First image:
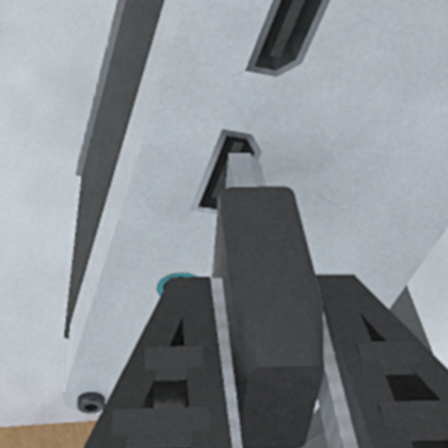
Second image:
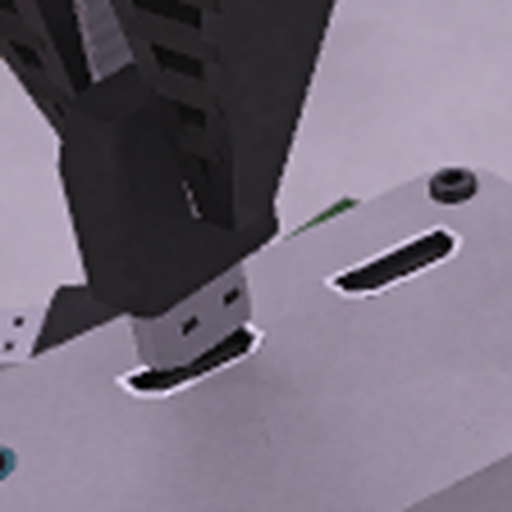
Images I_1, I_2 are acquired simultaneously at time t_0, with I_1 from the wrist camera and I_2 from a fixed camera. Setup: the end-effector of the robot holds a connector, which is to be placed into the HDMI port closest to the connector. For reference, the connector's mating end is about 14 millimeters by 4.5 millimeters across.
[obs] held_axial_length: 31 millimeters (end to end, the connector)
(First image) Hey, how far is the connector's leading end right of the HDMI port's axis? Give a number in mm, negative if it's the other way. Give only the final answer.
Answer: 1.6
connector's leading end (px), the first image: (241, 189)
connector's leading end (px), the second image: (203, 338)
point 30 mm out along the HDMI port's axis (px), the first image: (257, 374)
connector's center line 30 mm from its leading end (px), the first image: (277, 402)
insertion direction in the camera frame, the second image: [0.07, 0.73, 0.68]
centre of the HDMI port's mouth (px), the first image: (227, 175)
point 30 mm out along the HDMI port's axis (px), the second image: (138, 114)
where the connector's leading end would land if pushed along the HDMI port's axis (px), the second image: (209, 364)
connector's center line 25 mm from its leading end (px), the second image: (156, 130)
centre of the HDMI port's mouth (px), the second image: (195, 362)
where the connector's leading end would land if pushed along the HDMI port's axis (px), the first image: (238, 172)
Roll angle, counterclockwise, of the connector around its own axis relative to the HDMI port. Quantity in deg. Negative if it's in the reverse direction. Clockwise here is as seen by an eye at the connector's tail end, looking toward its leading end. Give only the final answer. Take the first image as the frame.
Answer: 14
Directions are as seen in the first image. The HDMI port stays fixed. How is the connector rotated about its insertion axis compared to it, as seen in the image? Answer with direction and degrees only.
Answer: counterclockwise 14 degrees
